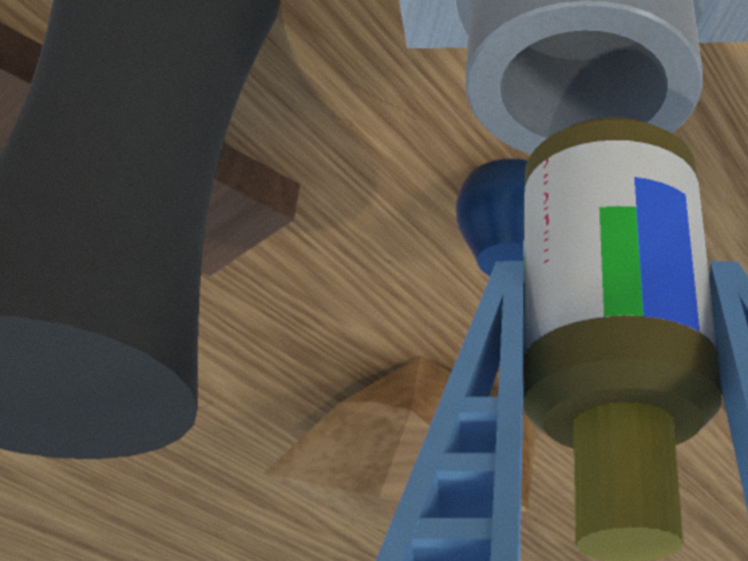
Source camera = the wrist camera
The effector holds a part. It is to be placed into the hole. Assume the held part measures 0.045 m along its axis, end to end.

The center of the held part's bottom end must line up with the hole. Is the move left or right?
Left
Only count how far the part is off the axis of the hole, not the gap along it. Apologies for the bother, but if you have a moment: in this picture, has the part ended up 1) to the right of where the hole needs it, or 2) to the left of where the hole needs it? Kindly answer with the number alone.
1
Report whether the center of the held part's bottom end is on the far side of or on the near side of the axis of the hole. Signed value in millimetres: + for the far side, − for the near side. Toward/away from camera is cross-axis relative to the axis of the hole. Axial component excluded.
0
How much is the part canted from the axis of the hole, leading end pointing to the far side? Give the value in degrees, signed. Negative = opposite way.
-2
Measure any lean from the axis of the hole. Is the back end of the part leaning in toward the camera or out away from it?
away
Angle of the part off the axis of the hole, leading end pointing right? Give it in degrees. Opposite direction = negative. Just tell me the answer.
0
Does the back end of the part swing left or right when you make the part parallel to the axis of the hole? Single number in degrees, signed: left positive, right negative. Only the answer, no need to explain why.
0
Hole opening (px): (583, 90)
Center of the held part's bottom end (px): (609, 159)
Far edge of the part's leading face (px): (610, 198)
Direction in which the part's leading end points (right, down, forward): [0.00, -0.77, 0.63]
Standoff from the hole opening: 11 mm
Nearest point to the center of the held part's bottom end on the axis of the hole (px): (586, 159)
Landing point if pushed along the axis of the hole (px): (605, 90)
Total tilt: 2°
